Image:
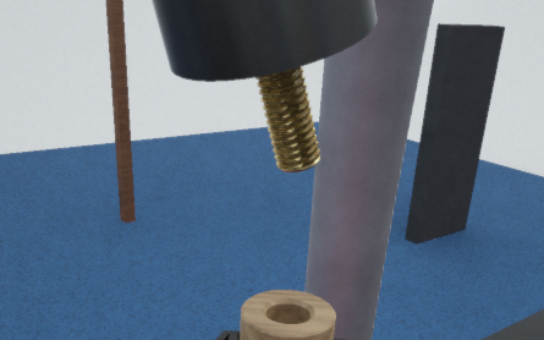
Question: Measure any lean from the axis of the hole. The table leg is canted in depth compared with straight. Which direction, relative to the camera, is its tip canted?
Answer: Away from the camera
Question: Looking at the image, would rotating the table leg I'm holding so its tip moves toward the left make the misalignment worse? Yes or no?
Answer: No
